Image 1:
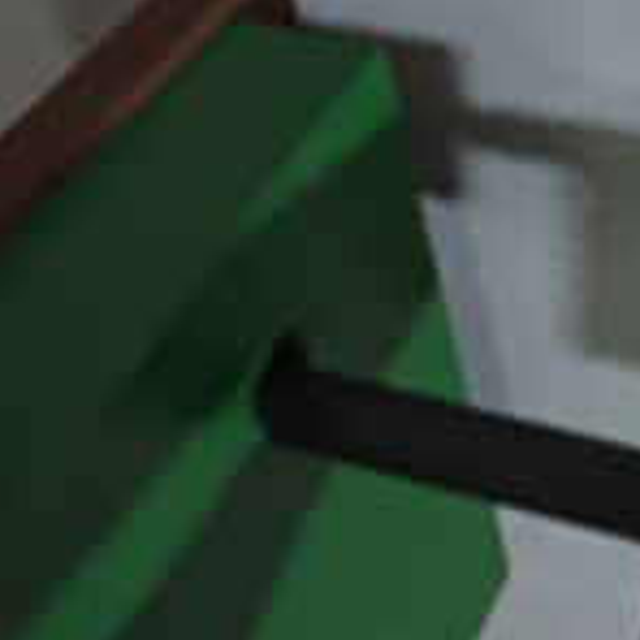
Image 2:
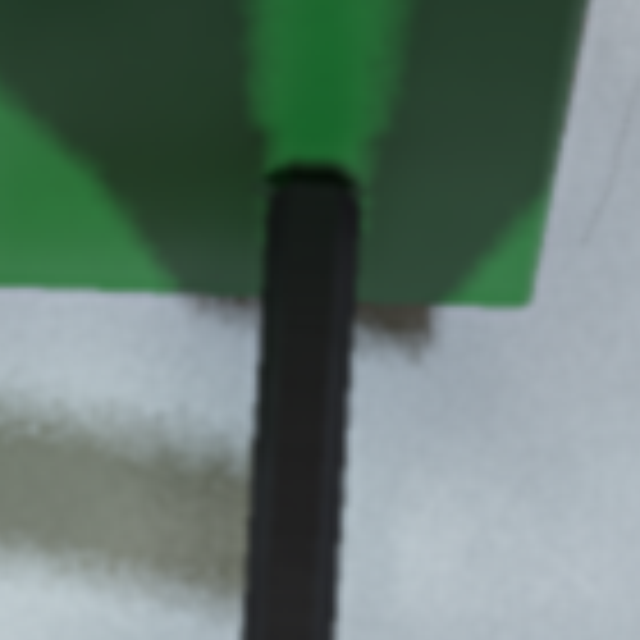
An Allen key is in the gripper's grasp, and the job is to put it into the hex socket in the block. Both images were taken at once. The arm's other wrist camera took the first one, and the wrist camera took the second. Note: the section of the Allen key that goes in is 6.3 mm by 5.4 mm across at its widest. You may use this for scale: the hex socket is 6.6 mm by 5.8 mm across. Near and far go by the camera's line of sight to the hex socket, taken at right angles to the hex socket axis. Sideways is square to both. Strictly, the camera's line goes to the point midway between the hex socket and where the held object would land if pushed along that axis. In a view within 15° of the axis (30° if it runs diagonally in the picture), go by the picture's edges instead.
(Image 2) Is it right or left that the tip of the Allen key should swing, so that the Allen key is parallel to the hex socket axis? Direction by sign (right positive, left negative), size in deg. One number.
0
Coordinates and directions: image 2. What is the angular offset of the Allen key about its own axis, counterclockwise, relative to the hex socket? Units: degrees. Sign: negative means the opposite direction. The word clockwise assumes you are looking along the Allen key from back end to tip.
-5
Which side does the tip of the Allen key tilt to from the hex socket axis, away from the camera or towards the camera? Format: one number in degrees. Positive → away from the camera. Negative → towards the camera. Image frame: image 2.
+1
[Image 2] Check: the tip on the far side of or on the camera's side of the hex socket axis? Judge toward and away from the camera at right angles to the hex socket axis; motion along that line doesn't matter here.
Camera's side
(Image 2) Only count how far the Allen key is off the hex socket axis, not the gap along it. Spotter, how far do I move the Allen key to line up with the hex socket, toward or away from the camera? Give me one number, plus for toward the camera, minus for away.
-3.3 mm
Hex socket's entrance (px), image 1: (286, 371)
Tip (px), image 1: (279, 401)
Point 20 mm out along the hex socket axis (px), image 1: (493, 421)
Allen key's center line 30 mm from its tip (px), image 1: (603, 485)
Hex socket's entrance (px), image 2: (309, 190)
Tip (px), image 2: (314, 196)
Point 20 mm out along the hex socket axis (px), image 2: (289, 484)
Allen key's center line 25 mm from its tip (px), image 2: (292, 574)
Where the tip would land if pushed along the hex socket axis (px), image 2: (316, 170)
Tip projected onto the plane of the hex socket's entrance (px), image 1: (262, 397)
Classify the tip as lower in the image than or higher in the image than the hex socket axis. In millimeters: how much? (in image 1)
Lower, 2.3 mm
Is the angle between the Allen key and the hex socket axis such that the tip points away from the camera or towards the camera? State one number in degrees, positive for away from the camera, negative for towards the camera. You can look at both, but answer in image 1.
+1
